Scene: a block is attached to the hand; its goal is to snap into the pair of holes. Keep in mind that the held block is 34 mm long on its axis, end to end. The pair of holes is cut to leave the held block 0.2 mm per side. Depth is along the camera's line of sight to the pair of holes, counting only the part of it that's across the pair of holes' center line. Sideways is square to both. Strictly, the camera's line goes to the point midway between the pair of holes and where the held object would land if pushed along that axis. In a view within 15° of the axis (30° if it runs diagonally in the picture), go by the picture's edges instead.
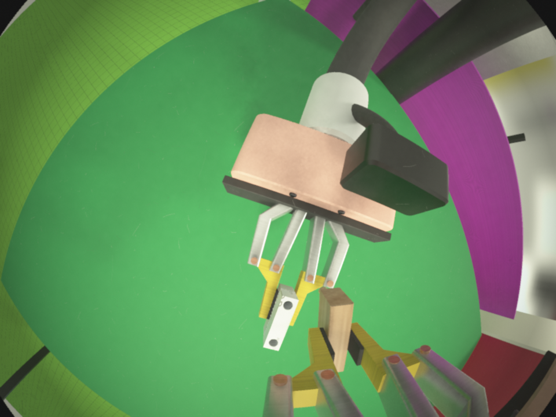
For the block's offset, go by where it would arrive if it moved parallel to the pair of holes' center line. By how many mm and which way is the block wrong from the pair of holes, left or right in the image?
26.0 mm right
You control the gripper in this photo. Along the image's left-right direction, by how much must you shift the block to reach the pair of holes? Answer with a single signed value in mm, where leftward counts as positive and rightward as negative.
+26.0 mm
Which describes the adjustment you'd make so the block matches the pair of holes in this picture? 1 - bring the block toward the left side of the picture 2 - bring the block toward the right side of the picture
1
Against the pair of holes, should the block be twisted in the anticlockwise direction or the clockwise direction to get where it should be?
clockwise
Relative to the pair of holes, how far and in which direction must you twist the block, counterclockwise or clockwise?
Twist it 20° clockwise.
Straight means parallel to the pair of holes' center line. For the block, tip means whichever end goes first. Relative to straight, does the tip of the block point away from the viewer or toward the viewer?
toward
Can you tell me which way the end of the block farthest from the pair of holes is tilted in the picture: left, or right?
Left
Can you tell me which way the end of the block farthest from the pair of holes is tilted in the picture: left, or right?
Left
